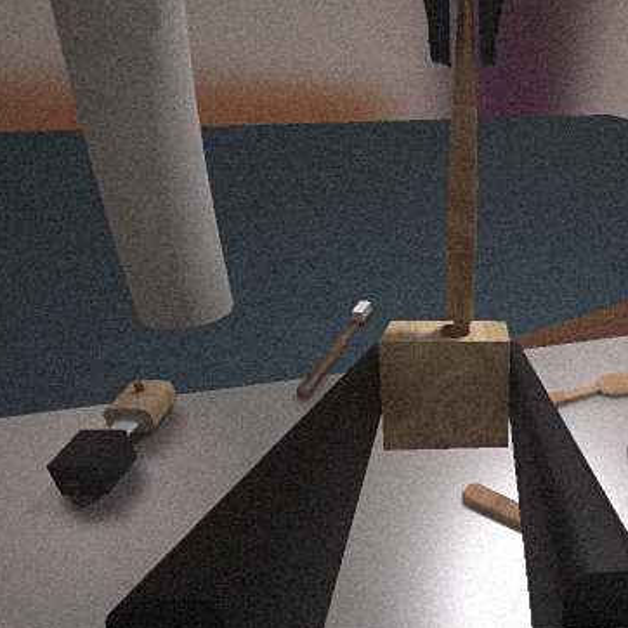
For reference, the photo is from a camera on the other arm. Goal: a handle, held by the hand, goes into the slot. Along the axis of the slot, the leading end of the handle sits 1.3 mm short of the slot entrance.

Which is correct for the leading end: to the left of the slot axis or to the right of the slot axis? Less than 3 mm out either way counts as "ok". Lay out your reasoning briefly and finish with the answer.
Leading end at [460, 323], slot at [455, 330]
Gap along the axis ≈ 1.3 mm
Pushed straight in, it lands at [460, 327]
Its miss has a component of 4.9 px to the right
Scale that way ≈ 3.04 px/mm
Offset = 4.9 / 3.04 = 1.6 mm
Answer: ok

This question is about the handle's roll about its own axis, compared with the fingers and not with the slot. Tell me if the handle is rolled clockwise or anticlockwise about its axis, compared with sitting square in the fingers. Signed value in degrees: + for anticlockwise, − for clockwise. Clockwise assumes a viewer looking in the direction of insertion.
28

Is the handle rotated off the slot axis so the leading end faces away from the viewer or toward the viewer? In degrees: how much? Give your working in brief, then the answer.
If it were straight, the handle would be seen about 76° from end-on
It's seen about 68° from end-on
Its tail end leans 76 - 68 = 8° toward the viewer, so its leading end points away from the viewer
Answer: away, 8°

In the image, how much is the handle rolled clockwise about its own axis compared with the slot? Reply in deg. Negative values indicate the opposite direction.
-21
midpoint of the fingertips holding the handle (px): [464, 62]
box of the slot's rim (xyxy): [440, 323, 469, 337]
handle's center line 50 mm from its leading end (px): [462, 169]
